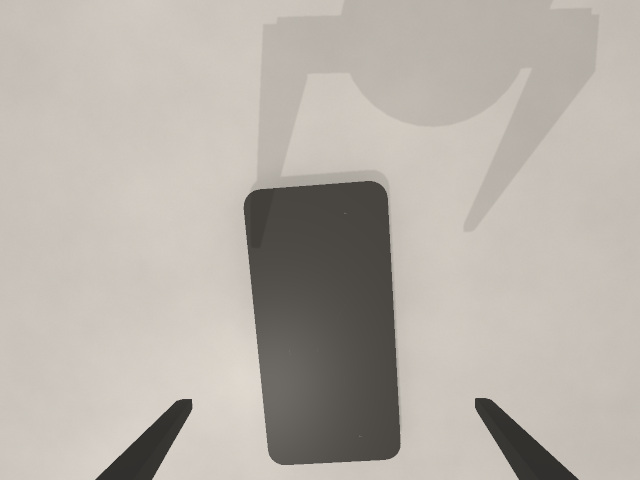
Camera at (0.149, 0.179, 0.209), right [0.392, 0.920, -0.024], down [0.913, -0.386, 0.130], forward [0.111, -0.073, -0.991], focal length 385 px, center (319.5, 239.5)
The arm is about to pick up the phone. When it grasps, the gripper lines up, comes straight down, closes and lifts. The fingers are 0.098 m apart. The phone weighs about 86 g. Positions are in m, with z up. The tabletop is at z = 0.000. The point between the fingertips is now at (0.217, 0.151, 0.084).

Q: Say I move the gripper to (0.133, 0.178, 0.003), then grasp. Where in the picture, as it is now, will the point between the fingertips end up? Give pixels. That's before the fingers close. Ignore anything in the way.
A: (316, 162)

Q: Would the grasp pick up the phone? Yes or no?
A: No
